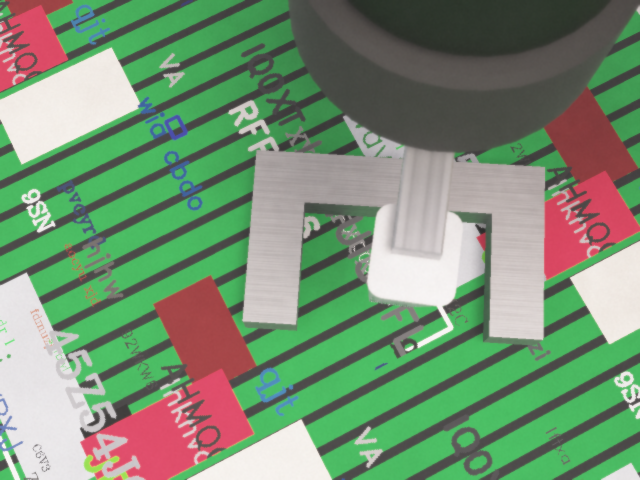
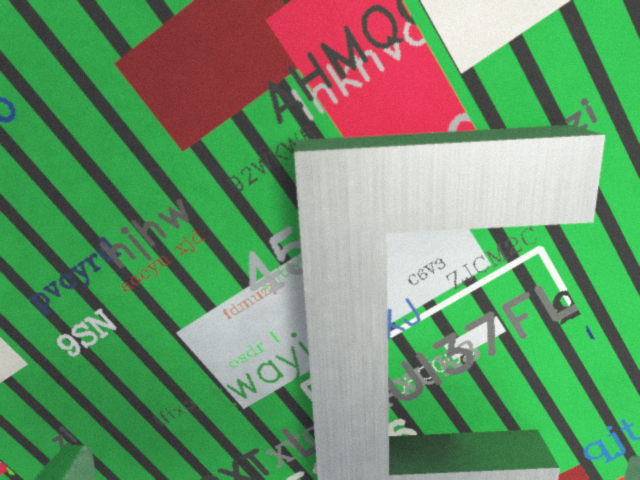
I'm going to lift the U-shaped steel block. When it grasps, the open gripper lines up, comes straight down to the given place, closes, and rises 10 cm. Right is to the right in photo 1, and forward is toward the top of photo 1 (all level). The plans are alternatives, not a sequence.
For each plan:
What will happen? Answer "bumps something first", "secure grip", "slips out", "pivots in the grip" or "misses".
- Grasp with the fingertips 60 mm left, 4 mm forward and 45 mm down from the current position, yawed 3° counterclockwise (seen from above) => bumps something first
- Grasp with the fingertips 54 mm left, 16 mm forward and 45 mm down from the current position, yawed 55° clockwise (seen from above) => slips out
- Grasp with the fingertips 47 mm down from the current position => secure grip
